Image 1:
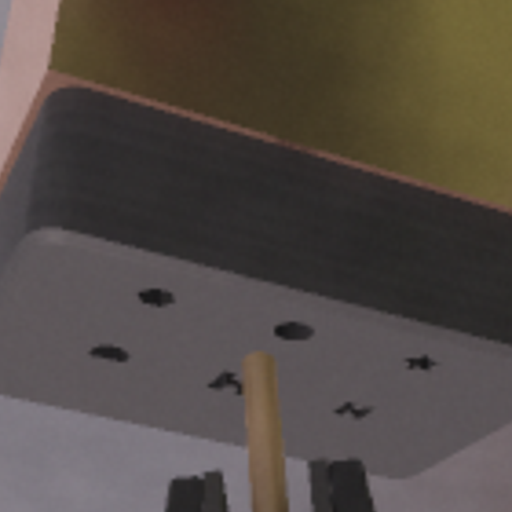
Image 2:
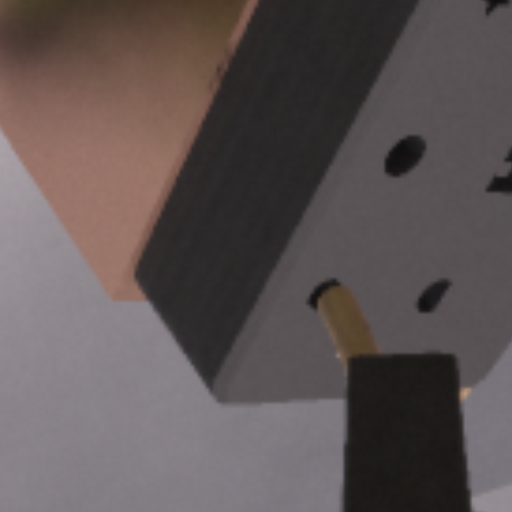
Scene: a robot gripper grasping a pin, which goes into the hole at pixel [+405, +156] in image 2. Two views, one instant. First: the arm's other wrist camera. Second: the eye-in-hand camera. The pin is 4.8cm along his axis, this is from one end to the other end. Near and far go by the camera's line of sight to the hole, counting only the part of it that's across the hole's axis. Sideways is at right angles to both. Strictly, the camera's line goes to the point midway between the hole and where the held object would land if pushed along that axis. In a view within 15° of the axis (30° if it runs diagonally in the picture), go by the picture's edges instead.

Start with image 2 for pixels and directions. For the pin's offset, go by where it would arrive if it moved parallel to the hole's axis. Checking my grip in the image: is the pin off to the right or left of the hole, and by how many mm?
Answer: Left, 18.5 mm

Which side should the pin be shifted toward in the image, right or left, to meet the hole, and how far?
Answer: Right, 18.5 mm

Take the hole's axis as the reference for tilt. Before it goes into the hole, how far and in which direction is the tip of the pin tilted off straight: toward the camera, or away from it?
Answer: 14° away from the camera

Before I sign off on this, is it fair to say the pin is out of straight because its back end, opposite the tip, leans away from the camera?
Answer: No

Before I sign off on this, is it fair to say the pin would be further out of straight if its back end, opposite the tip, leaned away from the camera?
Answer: No

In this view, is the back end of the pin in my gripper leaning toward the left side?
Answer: Yes
